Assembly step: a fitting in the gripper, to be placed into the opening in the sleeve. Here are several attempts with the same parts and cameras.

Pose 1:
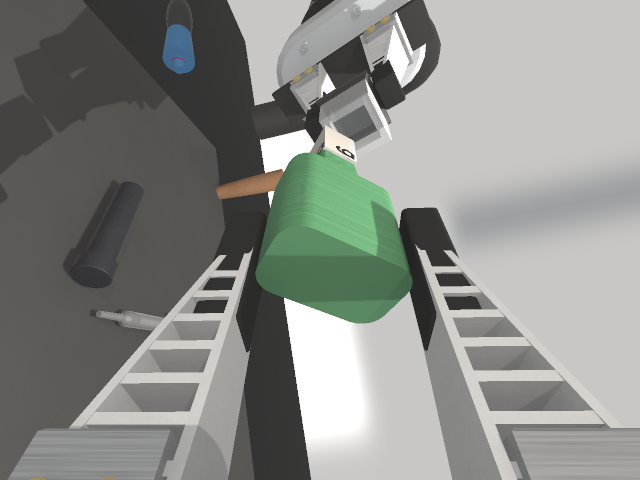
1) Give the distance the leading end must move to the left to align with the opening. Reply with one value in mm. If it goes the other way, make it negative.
-9.6

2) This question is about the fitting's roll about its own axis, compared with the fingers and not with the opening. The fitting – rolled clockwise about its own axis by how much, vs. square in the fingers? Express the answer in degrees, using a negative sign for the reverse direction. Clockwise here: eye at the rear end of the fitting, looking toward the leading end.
31

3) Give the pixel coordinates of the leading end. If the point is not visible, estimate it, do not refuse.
[331, 146]

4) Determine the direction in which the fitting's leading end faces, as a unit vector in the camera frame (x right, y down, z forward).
[0.02, -0.63, 0.78]

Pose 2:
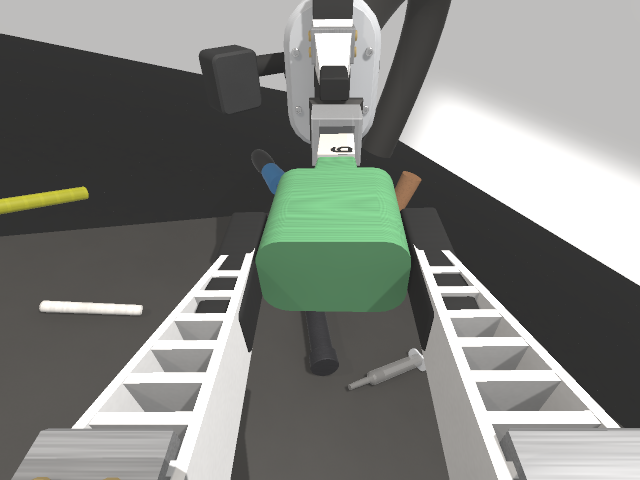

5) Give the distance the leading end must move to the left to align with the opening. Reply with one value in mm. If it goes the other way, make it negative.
0.1

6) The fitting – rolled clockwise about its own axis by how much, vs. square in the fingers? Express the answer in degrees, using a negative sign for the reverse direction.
0

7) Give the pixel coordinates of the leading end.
[337, 149]

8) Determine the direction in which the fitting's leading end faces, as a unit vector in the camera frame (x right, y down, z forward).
[0.05, -0.61, 0.79]

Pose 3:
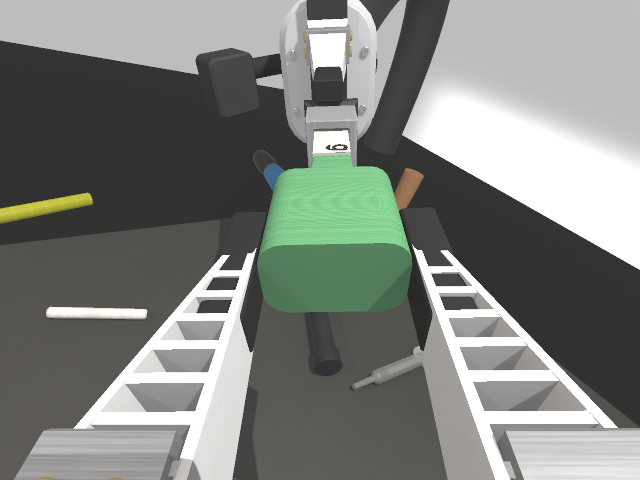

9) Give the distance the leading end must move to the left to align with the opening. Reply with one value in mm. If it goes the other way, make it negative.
-0.2

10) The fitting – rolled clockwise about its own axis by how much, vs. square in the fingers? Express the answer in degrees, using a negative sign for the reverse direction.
0

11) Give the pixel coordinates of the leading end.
[331, 146]

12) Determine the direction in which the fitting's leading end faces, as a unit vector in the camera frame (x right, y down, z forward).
[0.02, -0.63, 0.78]

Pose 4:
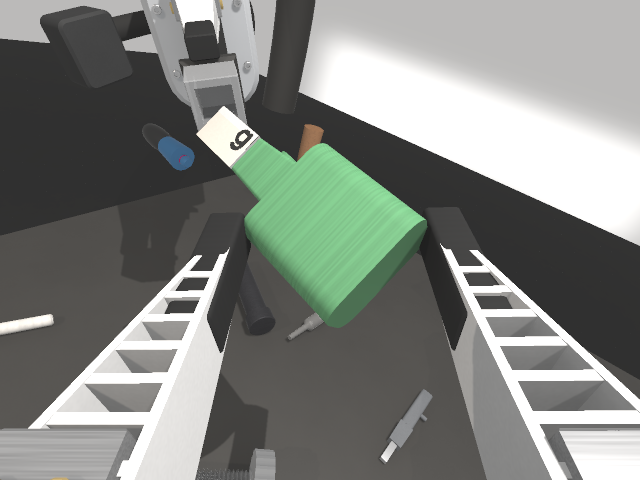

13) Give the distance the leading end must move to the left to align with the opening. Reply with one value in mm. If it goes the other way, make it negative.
-0.4

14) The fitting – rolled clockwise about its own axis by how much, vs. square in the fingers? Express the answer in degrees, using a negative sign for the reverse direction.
-20

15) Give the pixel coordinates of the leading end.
[220, 130]

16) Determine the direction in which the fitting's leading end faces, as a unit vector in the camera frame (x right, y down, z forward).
[-0.66, -0.63, 0.41]

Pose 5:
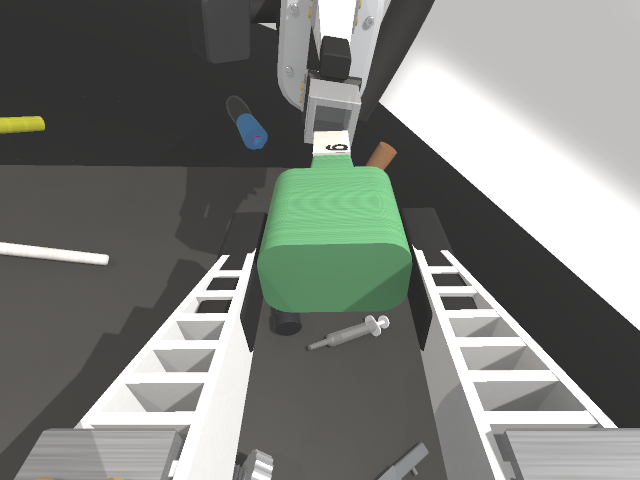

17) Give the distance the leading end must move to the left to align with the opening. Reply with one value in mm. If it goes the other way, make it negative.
-0.2

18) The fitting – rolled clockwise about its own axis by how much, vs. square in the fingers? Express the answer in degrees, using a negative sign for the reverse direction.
0

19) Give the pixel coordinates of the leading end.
[331, 146]

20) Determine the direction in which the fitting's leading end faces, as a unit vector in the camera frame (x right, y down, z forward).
[0.02, -0.63, 0.78]

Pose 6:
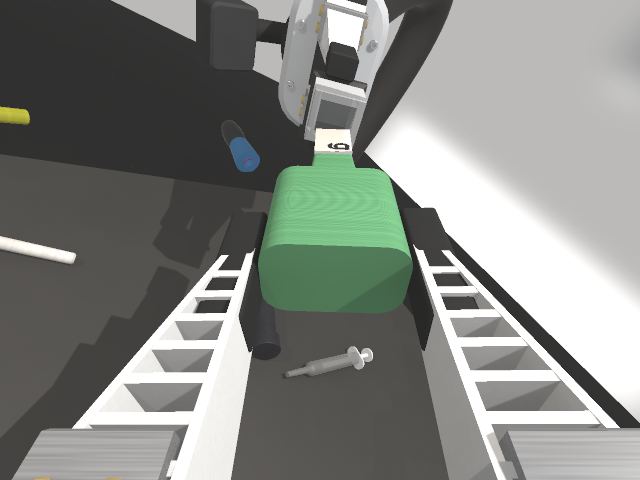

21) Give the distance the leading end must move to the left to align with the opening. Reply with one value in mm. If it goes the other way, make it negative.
-1.3

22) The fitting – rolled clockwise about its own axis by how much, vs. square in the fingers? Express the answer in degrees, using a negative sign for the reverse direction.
4

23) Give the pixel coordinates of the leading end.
[332, 144]

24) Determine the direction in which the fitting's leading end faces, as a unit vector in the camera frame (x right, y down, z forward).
[0.02, -0.64, 0.77]

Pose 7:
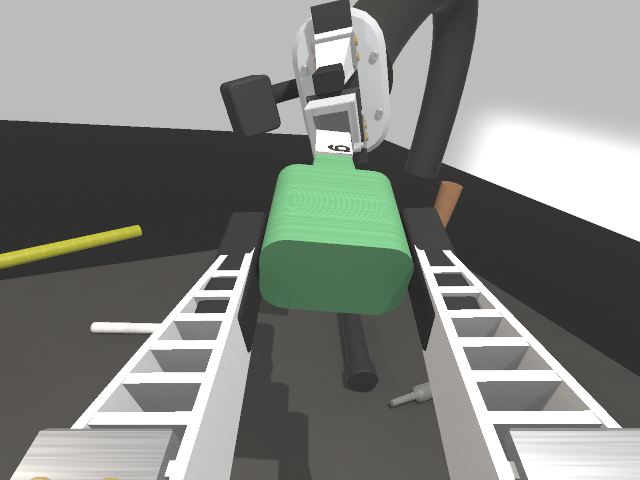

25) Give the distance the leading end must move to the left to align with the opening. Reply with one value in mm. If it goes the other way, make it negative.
1.0

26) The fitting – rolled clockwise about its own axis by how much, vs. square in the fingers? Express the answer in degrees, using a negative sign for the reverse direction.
8

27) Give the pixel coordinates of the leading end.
[331, 146]

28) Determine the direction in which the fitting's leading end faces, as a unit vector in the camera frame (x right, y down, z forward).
[0.02, -0.63, 0.78]

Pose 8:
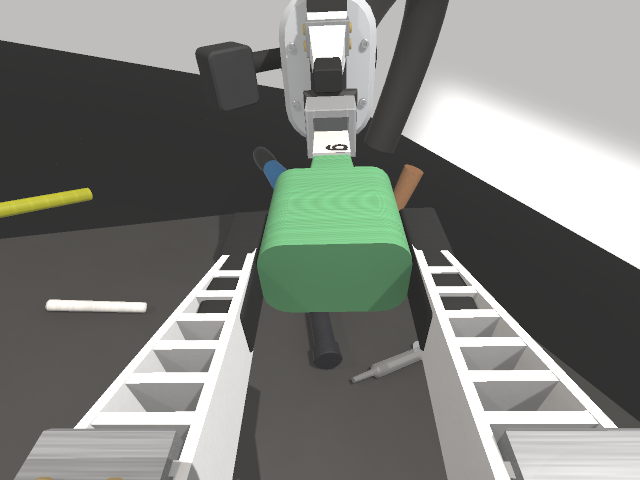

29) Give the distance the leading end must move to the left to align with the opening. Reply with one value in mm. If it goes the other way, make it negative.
0.0

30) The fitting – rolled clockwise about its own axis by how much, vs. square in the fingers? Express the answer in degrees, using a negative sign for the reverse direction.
0

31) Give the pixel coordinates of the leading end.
[331, 146]

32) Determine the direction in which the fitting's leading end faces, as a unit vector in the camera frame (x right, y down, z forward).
[0.02, -0.63, 0.78]
